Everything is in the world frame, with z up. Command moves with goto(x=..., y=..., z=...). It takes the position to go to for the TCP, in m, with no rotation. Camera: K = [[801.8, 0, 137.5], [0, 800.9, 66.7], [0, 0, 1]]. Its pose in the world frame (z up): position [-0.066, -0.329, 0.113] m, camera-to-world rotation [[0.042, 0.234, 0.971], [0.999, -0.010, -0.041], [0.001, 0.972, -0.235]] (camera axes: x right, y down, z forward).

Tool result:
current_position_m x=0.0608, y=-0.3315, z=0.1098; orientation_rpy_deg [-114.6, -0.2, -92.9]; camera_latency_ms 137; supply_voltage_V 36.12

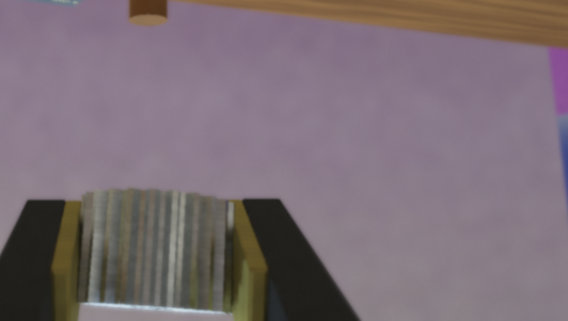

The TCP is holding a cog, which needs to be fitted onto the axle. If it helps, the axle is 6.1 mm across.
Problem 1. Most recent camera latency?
137 ms
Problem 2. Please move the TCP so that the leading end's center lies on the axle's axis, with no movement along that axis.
goto(x=0.0600, y=-0.3329, z=0.1098)
